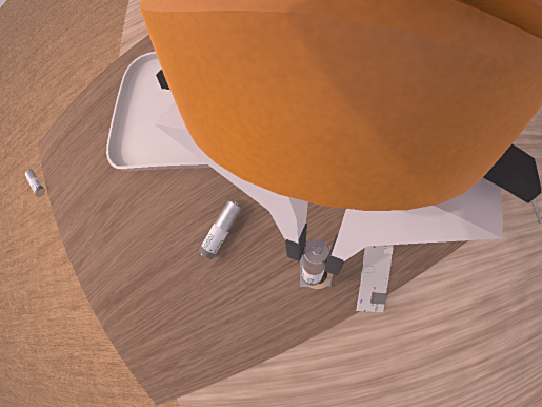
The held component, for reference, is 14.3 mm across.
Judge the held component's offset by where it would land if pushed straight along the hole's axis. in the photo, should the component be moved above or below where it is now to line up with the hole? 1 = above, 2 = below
1

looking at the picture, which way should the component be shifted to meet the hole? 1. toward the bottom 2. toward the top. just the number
2

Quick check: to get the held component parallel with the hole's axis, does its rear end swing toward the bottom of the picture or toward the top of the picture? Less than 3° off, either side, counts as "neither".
Down

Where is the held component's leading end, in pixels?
(312, 275)

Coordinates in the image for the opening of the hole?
(317, 273)

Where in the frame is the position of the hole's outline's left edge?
(307, 273)

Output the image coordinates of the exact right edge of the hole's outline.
(327, 273)

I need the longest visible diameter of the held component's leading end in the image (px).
20 px

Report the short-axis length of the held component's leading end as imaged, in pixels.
19 px

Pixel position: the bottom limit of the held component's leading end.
(312, 285)

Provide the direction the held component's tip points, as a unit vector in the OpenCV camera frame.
[-0.01, 0.36, 0.93]

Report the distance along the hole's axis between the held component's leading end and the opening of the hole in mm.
Can't tell exactly when looking along the axis: probably 0 to 17 mm. A look from the side would settle it.

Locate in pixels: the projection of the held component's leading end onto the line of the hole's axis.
(317, 274)

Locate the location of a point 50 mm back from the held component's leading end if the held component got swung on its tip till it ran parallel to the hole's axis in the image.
(315, 284)

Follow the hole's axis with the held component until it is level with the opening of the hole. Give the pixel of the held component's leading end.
(311, 275)
